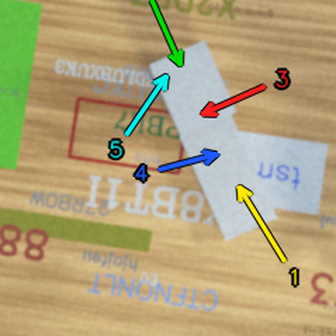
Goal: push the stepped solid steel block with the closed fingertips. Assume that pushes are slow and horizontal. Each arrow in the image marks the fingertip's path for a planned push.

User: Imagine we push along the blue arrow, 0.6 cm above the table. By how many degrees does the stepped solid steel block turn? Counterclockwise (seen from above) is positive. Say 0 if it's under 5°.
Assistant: 29
